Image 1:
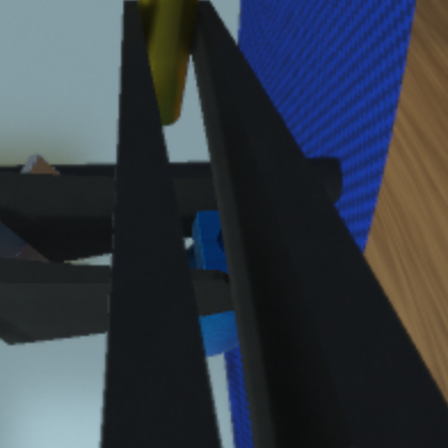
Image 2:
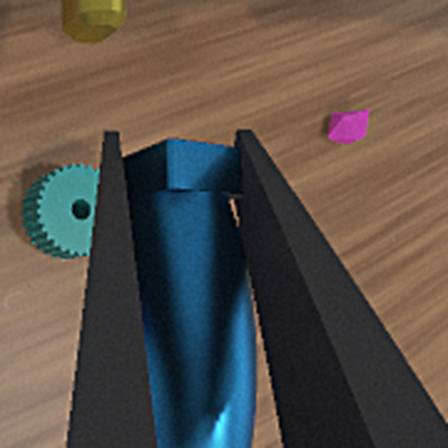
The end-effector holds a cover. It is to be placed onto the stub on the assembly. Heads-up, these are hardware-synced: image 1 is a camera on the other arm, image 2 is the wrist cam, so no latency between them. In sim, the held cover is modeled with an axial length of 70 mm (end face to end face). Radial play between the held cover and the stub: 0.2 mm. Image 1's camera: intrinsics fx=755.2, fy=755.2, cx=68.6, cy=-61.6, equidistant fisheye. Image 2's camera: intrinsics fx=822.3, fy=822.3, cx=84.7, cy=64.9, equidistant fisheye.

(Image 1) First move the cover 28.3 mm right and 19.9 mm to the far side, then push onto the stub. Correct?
No. That move goes the wrong way. Swing the cover's back end 4° to the near side, pivoting on its leading end. Twist it 3° counterclockwise, as seen from its back end. Move the cover 28.3 mm left and 19.9 mm to the far side. Then push it straight on.

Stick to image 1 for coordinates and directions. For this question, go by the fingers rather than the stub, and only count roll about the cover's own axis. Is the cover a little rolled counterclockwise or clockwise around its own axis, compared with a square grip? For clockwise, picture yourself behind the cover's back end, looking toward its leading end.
clockwise

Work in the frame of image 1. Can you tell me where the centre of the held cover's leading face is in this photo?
(244, 239)

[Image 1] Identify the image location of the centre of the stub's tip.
(153, 116)

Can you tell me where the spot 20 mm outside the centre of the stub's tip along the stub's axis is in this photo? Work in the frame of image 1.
(147, 163)

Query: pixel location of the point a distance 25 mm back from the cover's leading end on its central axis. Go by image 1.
(227, 277)

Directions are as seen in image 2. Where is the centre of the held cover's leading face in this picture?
(176, 154)

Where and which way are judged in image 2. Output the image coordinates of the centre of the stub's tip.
(95, 34)

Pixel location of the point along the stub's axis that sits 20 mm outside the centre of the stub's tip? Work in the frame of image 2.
(104, 152)

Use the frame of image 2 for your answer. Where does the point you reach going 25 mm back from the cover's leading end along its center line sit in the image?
(179, 281)

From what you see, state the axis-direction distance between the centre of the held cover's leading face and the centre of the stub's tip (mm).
14.7

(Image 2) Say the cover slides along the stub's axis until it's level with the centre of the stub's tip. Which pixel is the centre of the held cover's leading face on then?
(169, 83)

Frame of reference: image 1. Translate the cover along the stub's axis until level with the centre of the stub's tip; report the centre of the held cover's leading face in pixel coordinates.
(256, 207)

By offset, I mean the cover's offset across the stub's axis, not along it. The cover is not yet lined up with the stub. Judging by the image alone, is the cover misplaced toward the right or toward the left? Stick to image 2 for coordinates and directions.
Toward the right

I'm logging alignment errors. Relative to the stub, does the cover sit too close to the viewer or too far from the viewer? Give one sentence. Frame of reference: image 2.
It sits too far from the viewer.

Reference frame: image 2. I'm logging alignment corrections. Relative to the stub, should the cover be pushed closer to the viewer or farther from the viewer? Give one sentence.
It should be pushed closer to the viewer.
